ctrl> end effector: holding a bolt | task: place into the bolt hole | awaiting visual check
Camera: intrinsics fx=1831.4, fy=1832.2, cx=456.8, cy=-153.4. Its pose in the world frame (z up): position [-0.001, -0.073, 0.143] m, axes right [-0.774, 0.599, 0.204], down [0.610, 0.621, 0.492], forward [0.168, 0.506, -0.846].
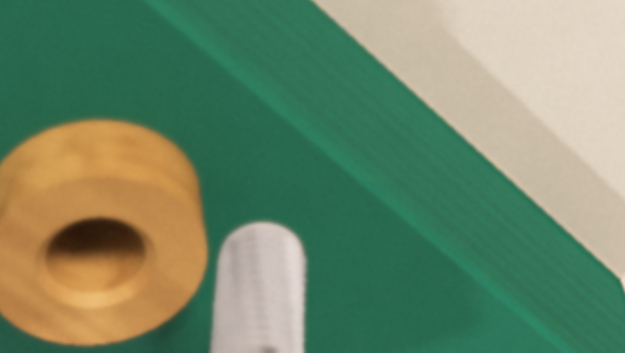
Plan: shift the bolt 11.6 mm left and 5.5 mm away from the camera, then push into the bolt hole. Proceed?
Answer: Not yet. Swing the bolt's rear end 8° right and 7° away from the camera, pivoting on its tip. Then make that move, and guide it straight in.

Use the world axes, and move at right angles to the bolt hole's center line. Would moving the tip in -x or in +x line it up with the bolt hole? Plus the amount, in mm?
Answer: 12.6 mm +x

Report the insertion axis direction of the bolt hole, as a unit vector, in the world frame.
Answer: [0.00, 0.00, -1.00]

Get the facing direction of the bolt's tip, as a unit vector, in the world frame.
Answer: [-0.03, 0.18, -0.98]

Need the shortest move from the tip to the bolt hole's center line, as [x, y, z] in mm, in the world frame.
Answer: [12.6, -2.7, 0.0]
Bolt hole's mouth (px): [96, 262]
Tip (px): [262, 257]
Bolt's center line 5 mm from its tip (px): [259, 301]
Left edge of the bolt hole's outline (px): [45, 270]
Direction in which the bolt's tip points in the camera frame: [-0.06, -0.39, 0.92]
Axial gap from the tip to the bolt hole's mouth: 8.0 mm
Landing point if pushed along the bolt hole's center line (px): [249, 182]
